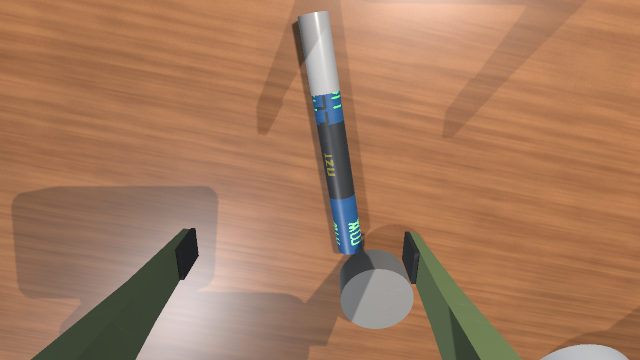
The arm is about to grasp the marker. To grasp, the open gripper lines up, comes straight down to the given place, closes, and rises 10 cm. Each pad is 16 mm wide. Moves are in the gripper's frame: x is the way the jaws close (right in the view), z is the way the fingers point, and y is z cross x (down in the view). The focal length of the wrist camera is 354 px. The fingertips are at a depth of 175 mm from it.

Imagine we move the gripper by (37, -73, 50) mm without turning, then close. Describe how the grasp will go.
It's held firmly, and lifts cleanly.

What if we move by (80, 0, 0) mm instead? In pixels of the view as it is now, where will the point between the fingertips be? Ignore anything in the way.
(462, 246)

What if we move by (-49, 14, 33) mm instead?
(221, 234)

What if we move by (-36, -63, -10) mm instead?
(208, 120)

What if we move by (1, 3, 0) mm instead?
(303, 249)

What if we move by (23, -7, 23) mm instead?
(345, 211)

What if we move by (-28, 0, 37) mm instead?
(257, 211)

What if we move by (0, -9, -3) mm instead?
(299, 231)
